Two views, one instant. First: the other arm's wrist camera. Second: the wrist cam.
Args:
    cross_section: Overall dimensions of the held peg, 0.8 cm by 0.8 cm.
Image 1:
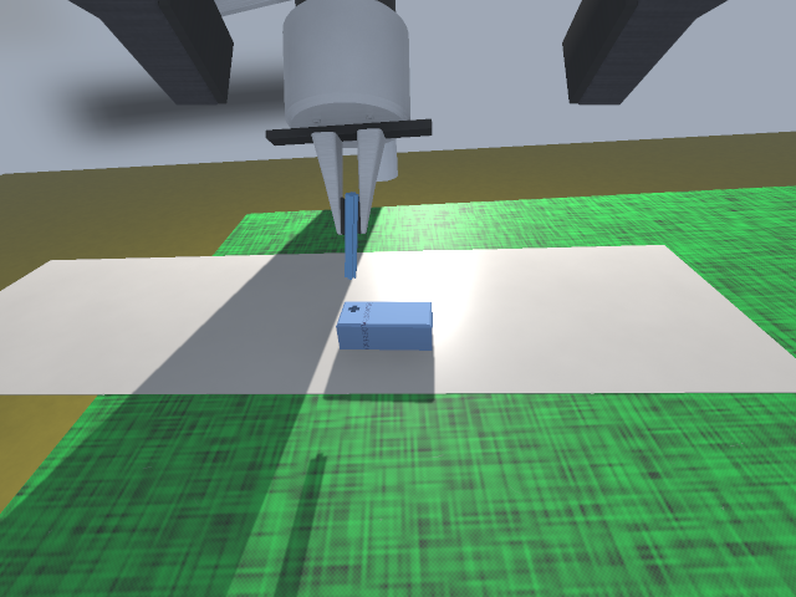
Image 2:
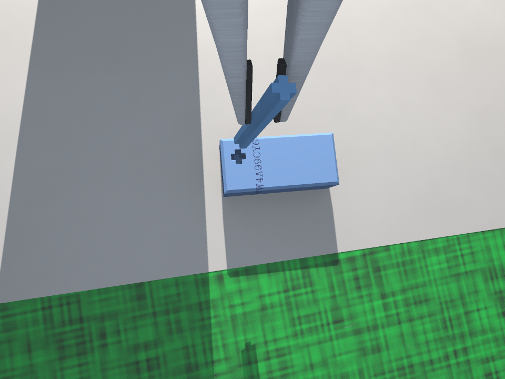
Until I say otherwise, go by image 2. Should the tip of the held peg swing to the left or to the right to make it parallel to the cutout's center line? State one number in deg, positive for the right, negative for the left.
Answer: 7
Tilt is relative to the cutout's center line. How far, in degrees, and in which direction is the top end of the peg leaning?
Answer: 7° to the right
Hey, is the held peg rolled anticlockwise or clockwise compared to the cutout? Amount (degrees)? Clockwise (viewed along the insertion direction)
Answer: 0 deg
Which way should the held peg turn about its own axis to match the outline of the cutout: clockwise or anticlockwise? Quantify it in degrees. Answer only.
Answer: 0 deg
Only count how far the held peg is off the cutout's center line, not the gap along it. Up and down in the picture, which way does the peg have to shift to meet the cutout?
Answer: Down
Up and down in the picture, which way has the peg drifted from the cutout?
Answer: Up
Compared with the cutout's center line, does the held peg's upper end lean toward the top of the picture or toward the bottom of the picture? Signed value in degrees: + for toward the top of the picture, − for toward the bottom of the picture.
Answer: 0
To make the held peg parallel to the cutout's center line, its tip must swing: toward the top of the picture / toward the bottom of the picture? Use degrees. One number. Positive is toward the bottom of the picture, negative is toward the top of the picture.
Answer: 0
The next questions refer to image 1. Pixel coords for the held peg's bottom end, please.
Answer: [350, 276]
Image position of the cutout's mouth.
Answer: [354, 308]
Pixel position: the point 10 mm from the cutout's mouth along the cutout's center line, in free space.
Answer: [352, 297]
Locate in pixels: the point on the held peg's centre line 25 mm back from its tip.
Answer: [351, 245]
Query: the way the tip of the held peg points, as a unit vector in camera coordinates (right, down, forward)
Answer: [-0.08, 0.83, 0.55]
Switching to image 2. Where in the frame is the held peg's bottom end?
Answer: [242, 140]
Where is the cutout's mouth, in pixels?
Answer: [238, 156]
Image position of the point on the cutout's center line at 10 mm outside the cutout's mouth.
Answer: [239, 152]
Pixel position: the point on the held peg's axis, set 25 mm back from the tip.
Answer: [254, 124]
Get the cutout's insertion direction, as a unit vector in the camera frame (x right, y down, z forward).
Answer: [-0.12, 0.12, 0.99]
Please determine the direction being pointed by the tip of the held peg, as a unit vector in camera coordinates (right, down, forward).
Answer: [-0.24, 0.12, 0.96]
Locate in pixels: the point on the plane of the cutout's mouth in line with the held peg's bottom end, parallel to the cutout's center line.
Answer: [238, 152]
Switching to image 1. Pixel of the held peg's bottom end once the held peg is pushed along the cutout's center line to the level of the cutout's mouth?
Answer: [354, 307]
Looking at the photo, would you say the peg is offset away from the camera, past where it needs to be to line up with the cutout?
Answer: Yes
